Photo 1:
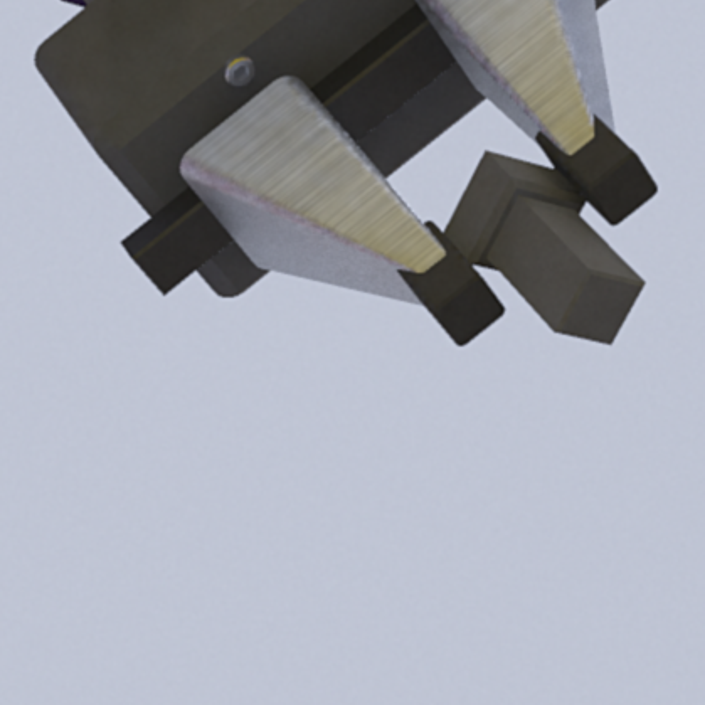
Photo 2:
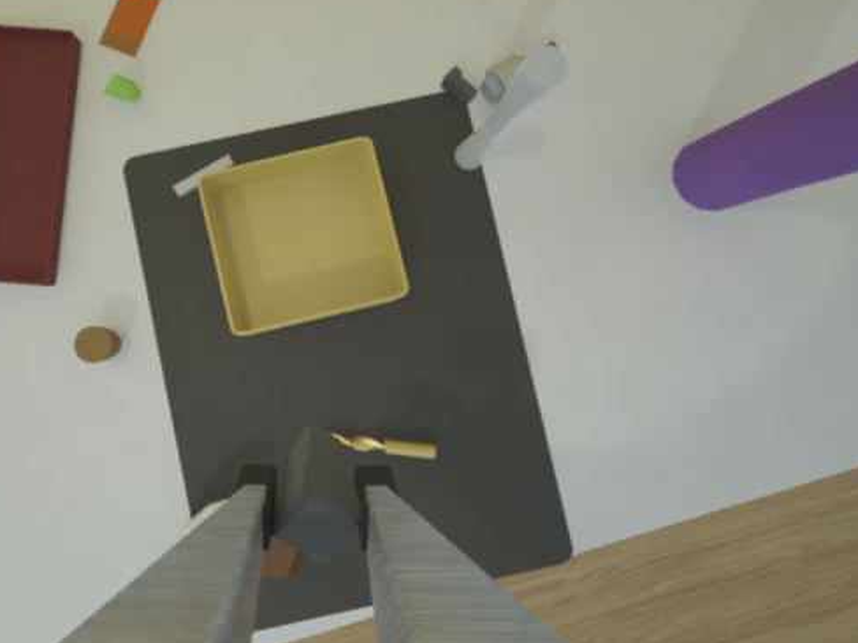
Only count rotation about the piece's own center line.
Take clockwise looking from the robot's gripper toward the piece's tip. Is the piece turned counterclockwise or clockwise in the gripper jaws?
clockwise
